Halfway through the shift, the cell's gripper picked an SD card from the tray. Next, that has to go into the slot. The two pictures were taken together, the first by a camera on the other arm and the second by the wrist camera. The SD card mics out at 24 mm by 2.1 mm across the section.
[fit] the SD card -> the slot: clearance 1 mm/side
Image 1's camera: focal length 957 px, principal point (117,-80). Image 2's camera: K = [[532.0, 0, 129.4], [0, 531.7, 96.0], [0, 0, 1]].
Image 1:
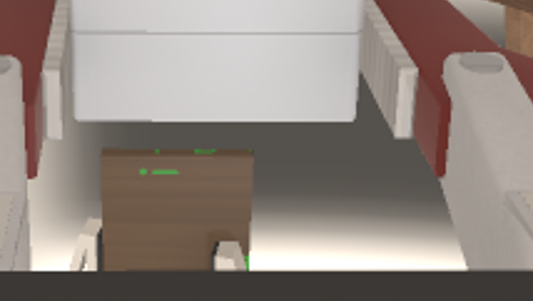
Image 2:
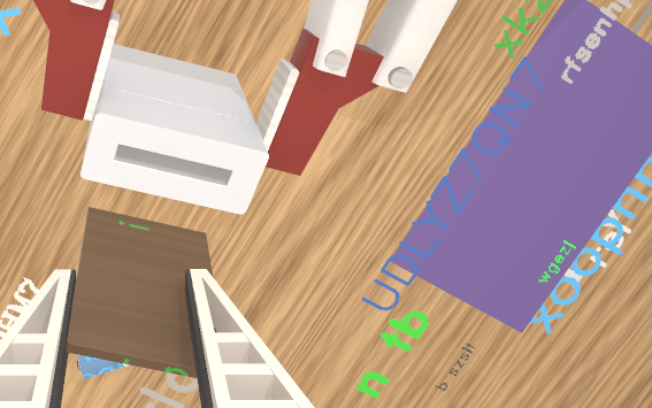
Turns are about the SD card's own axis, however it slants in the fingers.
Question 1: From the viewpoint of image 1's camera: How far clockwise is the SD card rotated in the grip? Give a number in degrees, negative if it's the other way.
-15
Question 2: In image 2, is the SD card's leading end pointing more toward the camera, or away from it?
away
